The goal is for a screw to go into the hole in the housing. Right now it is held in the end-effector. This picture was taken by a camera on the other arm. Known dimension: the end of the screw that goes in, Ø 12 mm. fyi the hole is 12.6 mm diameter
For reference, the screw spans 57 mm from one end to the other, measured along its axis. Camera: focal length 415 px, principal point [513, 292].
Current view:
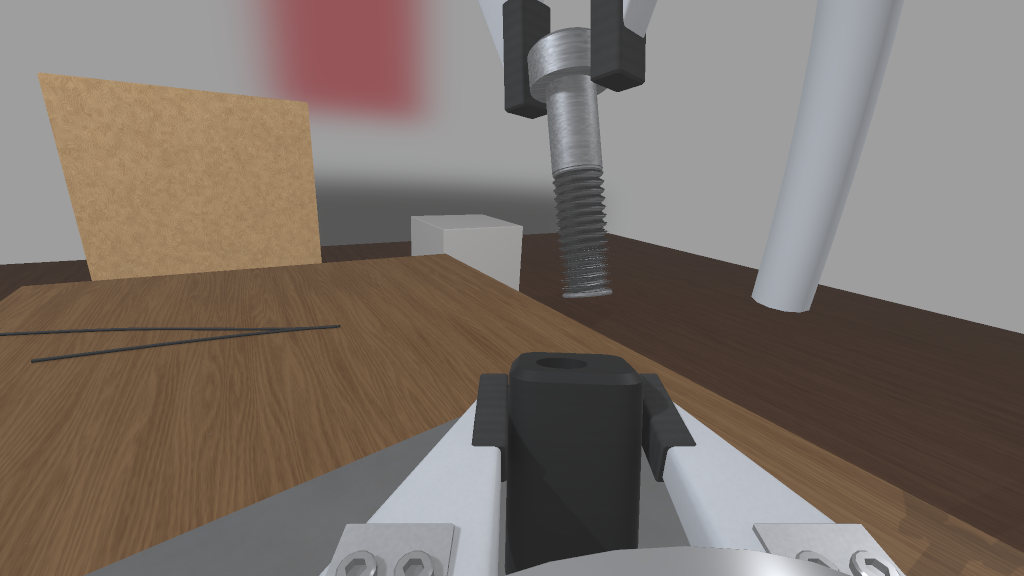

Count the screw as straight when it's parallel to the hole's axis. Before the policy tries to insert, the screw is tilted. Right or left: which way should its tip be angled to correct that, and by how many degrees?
Left, 6 degrees

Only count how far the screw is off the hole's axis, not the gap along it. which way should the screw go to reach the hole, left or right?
left

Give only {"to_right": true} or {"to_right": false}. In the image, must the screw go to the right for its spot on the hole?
{"to_right": false}
